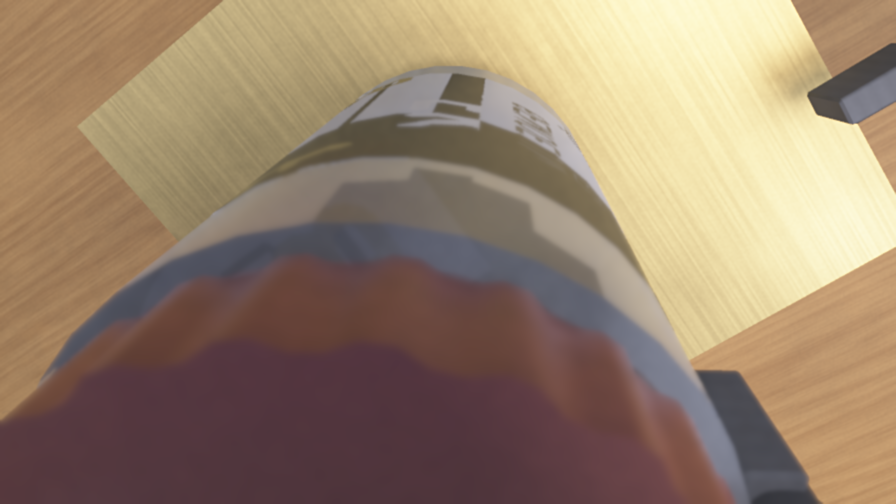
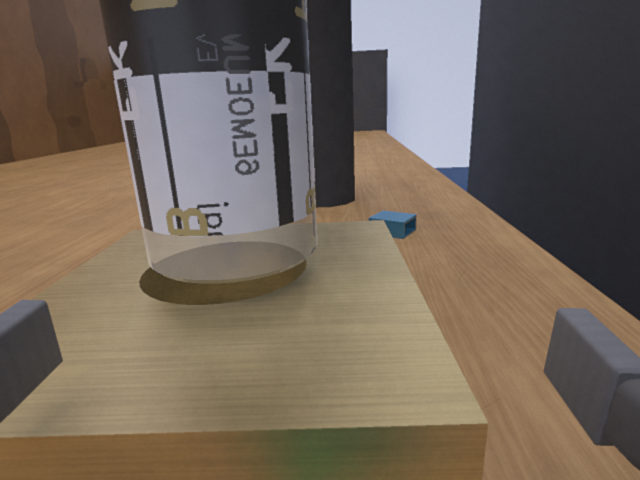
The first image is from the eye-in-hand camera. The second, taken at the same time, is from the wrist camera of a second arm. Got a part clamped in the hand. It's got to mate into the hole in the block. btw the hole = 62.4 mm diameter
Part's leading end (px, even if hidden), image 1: (450, 206)
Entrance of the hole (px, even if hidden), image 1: (452, 225)
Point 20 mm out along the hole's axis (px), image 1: (447, 255)
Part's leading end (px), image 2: (236, 251)
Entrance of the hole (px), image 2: (226, 267)
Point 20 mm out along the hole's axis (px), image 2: (219, 217)
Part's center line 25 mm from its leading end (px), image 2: (228, 184)
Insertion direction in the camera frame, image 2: [0.04, 0.95, 0.32]
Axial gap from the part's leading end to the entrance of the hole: 7.6 mm
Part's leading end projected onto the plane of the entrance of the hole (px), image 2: (238, 270)
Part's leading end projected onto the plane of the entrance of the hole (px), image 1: (452, 197)

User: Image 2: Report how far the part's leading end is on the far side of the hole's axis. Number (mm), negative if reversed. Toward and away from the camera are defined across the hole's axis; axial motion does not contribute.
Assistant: -5.1

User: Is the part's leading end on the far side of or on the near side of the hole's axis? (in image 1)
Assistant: Near side

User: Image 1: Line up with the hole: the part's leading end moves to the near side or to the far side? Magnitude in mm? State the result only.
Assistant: 6.6 mm to the far side

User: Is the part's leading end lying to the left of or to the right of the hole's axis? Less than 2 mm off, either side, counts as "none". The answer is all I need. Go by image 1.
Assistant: none

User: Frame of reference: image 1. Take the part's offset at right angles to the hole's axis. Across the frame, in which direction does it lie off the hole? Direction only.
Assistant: left
